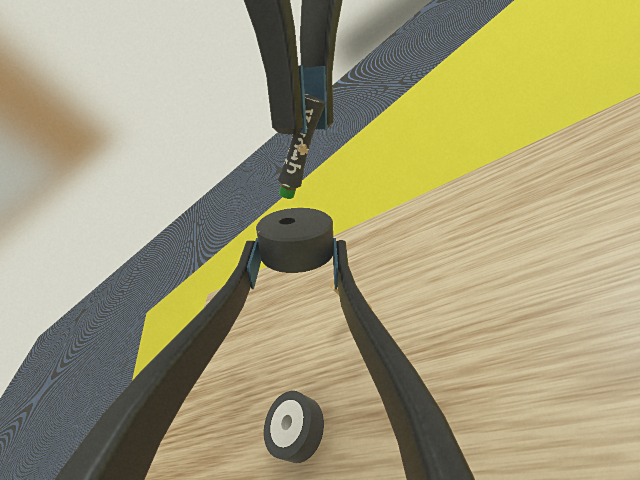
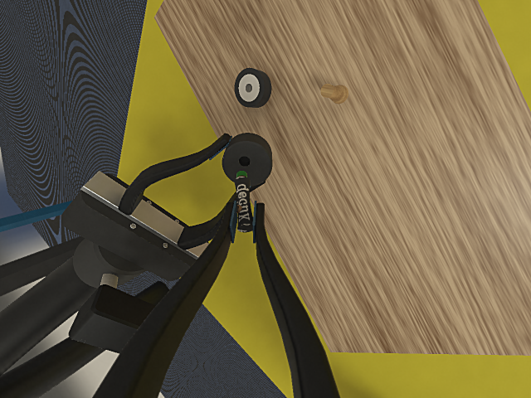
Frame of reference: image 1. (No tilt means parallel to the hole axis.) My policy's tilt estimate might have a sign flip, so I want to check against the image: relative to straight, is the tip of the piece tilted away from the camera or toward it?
The tip is tilted away from the camera.
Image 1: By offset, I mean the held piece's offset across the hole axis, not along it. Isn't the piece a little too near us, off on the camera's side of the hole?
Yes
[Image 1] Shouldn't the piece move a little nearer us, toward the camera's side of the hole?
No
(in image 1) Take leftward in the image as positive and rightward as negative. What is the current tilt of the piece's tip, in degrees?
19°
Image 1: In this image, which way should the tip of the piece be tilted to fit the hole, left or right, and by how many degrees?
Right, 19 degrees
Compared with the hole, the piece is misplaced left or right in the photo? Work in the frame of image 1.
Right
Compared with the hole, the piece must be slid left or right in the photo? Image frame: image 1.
Left
